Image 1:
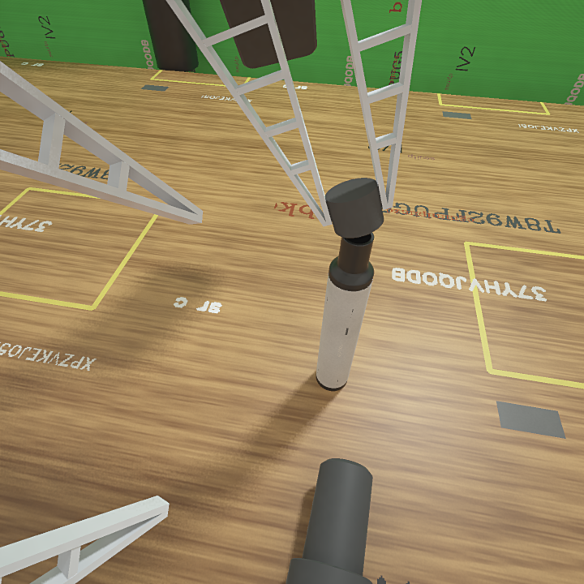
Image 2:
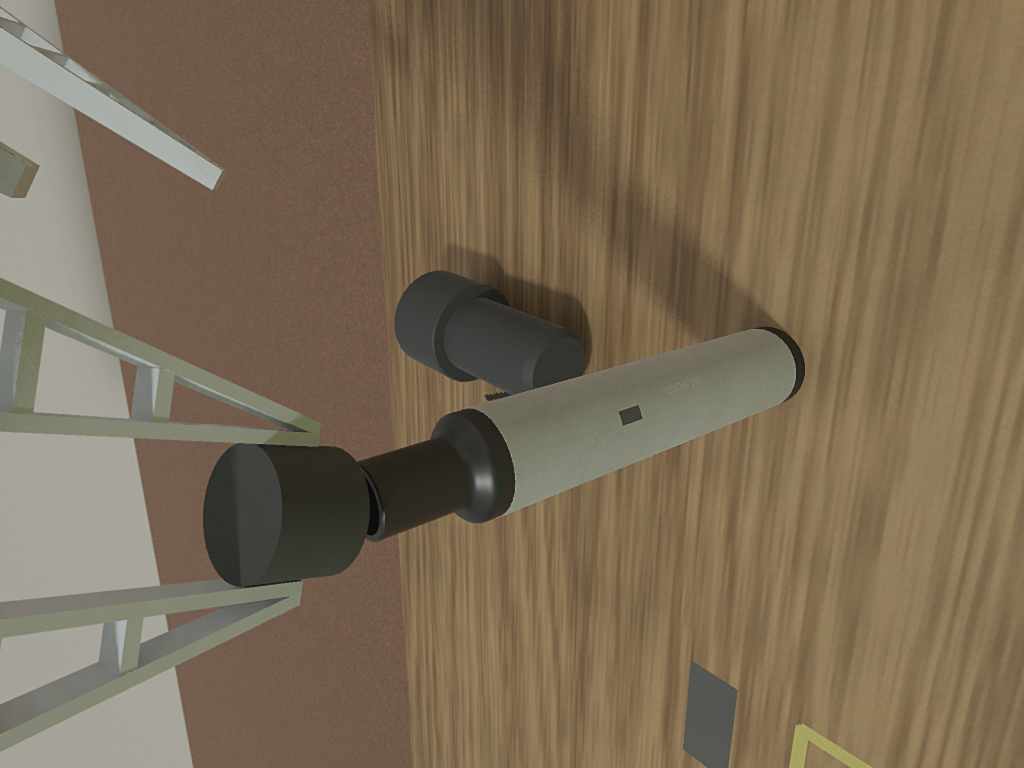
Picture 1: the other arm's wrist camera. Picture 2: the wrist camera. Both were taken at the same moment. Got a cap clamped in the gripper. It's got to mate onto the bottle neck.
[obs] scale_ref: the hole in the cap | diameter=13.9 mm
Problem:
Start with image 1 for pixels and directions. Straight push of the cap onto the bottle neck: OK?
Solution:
No. Swing the cap's back end 21 degrees to the right and 8 degrees toward the viewer, pivoting on its leading end. Then push it straight on.
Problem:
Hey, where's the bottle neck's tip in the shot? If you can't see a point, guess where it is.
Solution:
[358, 235]
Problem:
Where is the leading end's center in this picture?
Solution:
[358, 224]
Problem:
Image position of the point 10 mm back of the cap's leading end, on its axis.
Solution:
[353, 200]
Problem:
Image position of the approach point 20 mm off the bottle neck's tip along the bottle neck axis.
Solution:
[366, 188]
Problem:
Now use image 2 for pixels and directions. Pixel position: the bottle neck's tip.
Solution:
[362, 502]
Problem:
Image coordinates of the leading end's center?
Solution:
[328, 510]
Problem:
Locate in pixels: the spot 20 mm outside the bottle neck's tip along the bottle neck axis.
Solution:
[224, 549]
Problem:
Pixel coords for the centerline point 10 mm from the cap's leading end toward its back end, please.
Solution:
[267, 512]
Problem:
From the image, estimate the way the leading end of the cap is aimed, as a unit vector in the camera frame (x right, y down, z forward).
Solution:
[0.62, 0.11, 0.78]
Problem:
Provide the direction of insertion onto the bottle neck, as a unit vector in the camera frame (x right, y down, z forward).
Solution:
[0.77, -0.20, 0.60]
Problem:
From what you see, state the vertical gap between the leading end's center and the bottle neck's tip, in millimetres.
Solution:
5
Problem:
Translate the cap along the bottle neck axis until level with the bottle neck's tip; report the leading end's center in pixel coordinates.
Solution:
[360, 499]
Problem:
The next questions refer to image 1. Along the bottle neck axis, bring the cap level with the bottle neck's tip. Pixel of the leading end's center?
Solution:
[356, 235]
